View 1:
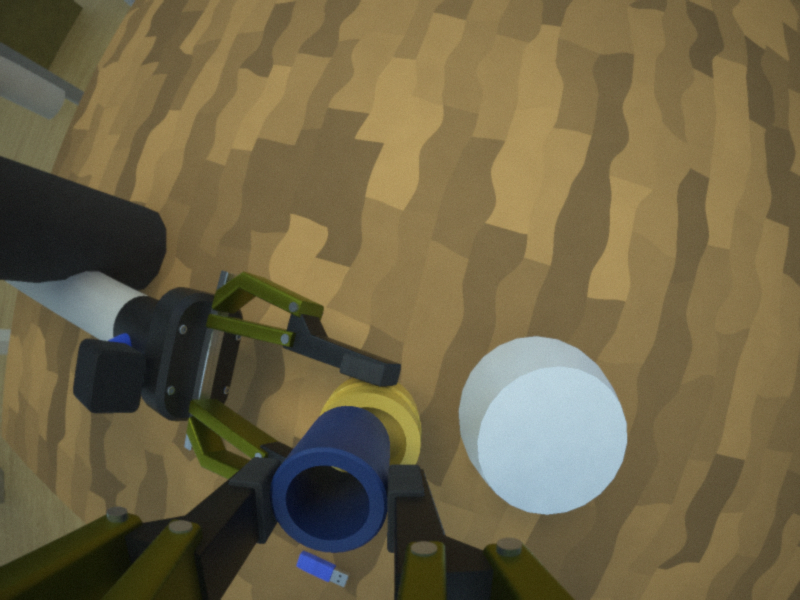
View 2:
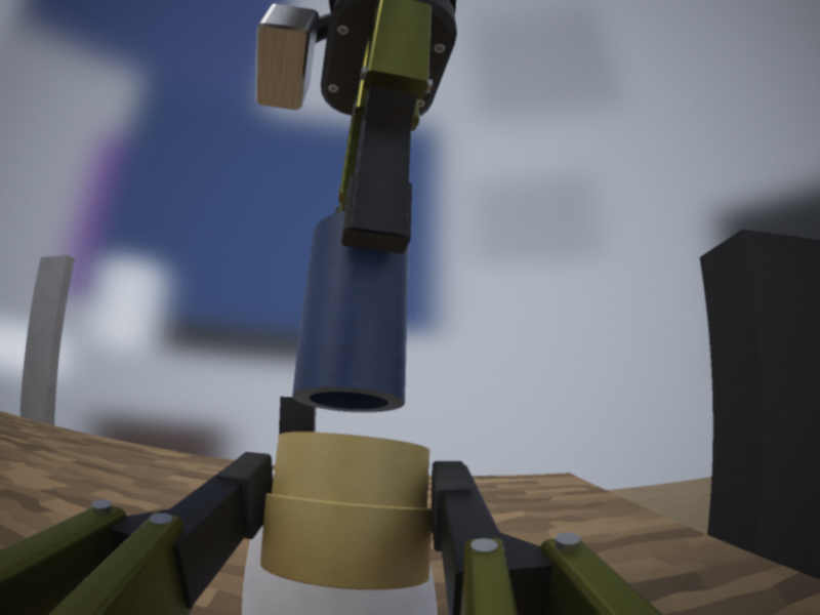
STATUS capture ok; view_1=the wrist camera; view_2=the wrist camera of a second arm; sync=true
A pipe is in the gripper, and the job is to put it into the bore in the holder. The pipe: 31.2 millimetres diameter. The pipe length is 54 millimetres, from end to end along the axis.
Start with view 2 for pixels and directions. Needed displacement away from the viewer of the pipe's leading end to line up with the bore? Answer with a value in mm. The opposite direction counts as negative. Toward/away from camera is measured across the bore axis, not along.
7
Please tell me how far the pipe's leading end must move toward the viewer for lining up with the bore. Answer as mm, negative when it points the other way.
-7
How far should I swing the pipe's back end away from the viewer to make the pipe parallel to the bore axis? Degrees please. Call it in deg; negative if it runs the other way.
0.6
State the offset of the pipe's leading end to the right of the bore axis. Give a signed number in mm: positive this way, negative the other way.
-3
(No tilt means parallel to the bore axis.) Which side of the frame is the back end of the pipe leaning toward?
Left
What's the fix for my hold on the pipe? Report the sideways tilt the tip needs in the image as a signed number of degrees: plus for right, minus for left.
-2.0°
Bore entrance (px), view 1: [367, 444]
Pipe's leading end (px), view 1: [348, 445]
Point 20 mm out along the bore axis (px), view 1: [363, 462]
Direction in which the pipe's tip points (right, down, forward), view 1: [-0.01, 0.04, 1.00]
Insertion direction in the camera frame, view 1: [-0.02, 0.01, 1.00]
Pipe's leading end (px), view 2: [348, 401]
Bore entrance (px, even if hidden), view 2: [353, 446]
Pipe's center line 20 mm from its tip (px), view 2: [353, 333]
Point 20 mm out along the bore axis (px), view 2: [359, 379]
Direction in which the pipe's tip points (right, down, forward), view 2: [-0.02, 0.91, -0.42]
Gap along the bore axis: 11 mm
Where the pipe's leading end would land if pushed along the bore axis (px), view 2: [344, 442]
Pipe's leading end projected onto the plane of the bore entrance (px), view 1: [351, 436]
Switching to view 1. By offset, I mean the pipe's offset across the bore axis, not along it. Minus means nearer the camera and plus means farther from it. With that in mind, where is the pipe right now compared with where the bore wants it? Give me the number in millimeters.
-2 mm
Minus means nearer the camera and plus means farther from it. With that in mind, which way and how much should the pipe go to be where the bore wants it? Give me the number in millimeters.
+2 mm
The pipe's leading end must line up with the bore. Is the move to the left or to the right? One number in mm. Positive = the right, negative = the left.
7
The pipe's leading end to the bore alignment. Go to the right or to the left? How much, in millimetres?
7 mm right
